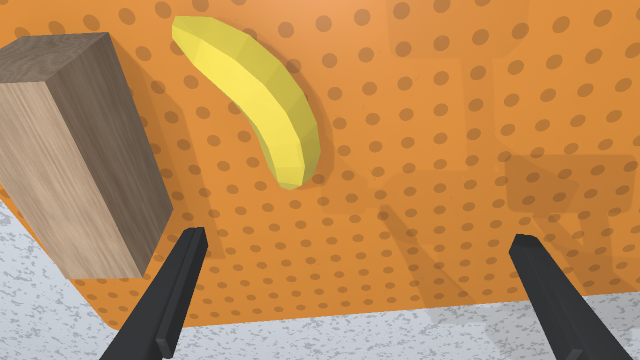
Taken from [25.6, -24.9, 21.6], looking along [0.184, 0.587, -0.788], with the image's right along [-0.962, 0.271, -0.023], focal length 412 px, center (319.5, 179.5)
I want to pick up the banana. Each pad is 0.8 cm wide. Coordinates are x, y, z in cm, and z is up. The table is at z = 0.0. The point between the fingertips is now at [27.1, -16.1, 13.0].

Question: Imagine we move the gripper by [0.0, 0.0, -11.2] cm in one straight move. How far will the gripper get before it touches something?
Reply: About 10.0 cm

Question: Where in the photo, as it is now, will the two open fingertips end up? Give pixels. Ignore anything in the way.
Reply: [259, 77] and [435, 80]
